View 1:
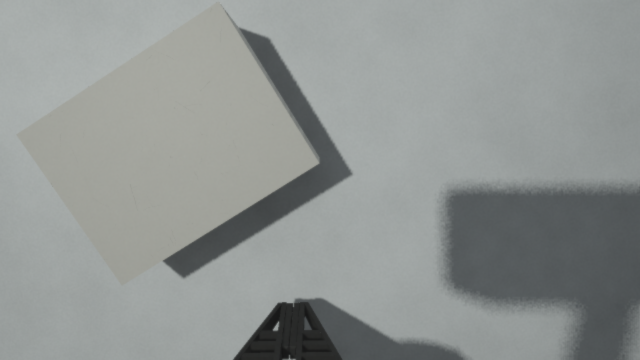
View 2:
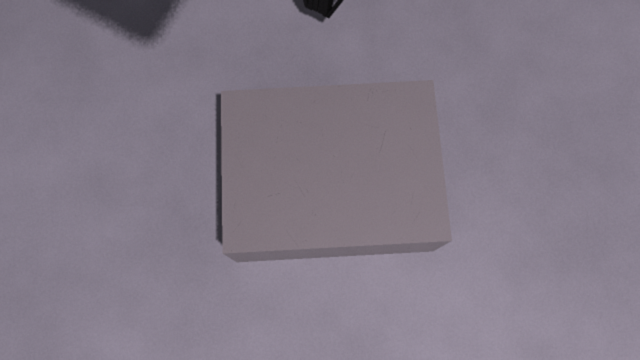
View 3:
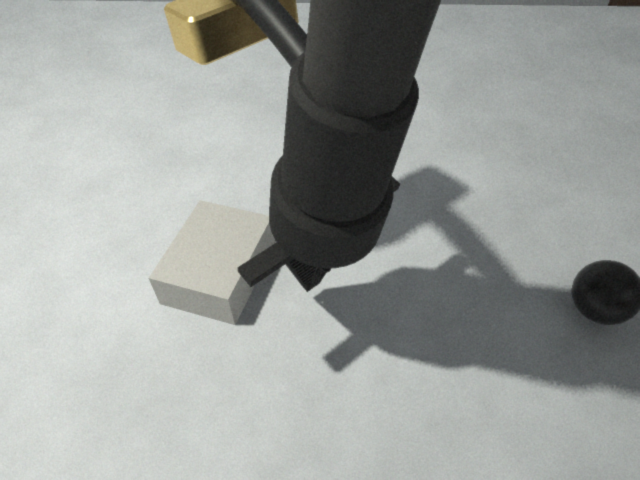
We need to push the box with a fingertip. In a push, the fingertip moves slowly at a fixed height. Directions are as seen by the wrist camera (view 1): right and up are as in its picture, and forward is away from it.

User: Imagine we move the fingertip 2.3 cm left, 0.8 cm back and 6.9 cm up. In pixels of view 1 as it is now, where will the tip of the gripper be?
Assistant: (221, 107)

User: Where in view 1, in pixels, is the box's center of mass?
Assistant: (184, 147)

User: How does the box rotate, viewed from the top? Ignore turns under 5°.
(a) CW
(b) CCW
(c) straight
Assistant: b
